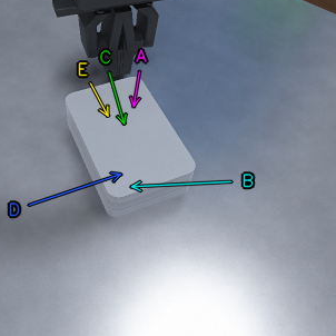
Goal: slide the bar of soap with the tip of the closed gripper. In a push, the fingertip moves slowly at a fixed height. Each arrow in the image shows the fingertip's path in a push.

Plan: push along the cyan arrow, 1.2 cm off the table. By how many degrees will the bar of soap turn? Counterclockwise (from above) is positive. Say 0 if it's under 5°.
-42
